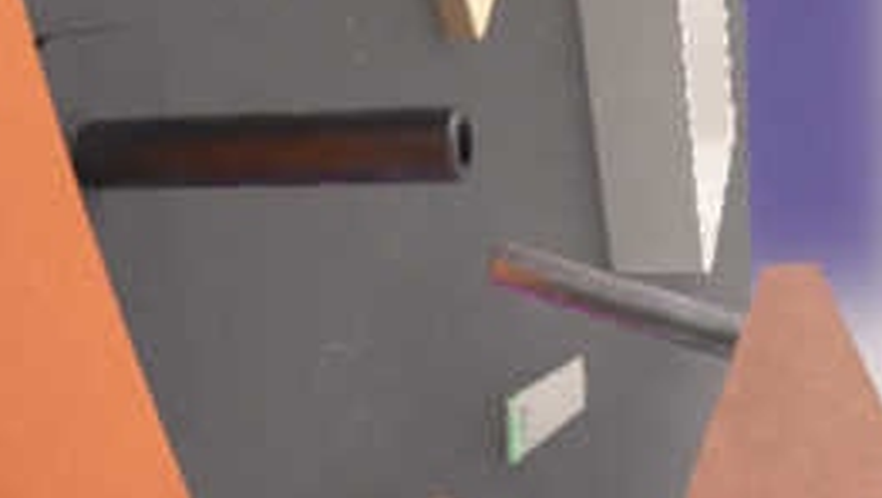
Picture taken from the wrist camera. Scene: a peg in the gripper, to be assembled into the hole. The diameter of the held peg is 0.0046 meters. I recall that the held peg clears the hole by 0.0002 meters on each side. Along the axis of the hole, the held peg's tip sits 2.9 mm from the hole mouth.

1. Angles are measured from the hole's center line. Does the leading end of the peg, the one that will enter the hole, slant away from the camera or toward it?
away
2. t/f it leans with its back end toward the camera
true
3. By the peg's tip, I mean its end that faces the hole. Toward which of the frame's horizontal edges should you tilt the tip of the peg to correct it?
Toward the bottom edge
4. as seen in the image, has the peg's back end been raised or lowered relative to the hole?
it's been lowered.
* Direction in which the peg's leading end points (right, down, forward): [-0.94, -0.27, 0.19]
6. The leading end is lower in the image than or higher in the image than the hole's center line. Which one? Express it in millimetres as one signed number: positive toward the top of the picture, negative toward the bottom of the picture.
-12.2
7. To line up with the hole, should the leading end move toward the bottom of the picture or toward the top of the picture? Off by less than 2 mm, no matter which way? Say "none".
Up
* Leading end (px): (497, 262)
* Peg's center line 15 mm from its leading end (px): (632, 305)
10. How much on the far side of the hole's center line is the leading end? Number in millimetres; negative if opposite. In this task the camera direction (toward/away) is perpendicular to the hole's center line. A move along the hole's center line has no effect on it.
1.5
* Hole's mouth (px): (464, 143)
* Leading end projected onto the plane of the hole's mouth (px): (470, 263)
